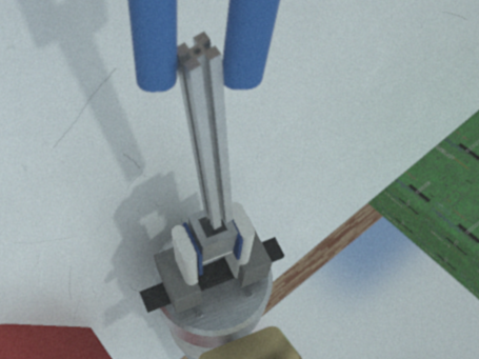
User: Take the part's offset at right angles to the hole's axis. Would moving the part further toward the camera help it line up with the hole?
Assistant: No

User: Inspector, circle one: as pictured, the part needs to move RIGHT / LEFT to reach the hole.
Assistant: Left

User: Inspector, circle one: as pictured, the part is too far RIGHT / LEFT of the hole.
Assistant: Right

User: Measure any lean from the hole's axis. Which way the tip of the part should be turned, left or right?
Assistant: It should be turned to the left.

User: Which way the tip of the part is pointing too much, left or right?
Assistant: It points too much to the right.

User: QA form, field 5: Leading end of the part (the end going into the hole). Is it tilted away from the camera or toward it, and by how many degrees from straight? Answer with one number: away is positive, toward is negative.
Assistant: 3°

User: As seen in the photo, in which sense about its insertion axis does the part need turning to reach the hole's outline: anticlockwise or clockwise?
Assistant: clockwise

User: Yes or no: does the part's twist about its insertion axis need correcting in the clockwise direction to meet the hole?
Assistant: Yes

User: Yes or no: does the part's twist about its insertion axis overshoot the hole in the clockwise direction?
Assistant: No

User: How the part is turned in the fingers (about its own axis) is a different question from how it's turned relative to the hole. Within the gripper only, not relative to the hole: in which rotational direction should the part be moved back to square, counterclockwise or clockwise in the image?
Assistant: Clockwise
